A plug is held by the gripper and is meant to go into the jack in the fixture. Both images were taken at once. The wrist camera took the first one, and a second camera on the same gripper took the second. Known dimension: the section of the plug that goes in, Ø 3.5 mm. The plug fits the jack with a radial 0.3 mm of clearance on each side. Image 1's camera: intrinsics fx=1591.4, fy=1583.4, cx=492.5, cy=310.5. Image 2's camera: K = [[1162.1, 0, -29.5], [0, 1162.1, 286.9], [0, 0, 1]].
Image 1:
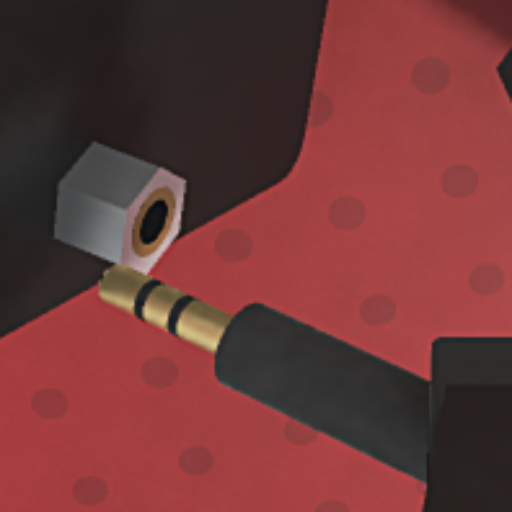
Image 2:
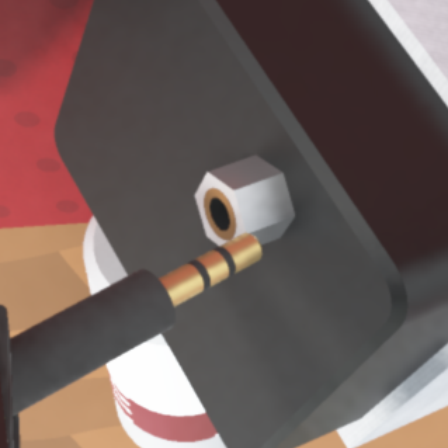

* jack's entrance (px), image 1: [153, 221]
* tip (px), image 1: [109, 280]
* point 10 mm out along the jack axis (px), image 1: [253, 262]
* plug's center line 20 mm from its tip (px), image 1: [303, 372]
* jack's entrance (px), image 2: [219, 214]
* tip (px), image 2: [254, 244]
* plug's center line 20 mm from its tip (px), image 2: [109, 323]
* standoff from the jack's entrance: 0.3 mm
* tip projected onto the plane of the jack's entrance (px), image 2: [256, 244]
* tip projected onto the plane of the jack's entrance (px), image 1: [106, 279]
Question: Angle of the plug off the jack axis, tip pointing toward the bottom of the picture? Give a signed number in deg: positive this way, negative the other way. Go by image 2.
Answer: -7
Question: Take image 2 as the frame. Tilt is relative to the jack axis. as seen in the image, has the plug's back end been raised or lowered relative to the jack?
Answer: it's been lowered.
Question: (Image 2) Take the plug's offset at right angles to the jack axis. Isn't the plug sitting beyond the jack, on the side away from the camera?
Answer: No
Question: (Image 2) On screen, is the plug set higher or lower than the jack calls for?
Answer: lower
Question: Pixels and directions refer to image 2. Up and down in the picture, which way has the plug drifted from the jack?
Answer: Down
